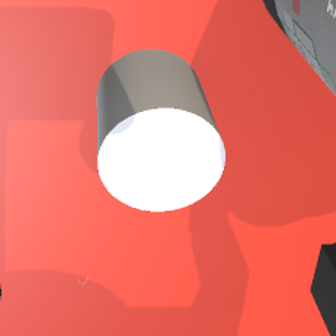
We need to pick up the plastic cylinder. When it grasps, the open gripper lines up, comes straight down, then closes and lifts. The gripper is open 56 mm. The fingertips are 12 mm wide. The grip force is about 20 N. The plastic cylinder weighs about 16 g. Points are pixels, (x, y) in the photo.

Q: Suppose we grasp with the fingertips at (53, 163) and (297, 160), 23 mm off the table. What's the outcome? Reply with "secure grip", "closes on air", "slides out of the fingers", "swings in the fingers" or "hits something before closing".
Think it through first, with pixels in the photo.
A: Way in: clear.
The fingers overlap it by 6 mm from their tips.
Width at the pads: 27 mm
Once gripped, the pads press on it head-on.
Weight: about 16 g
Center of mass: (154, 126), 4 mm horizontally from the middle of where it's gripped
The pads can hold that.
Answer: secure grip
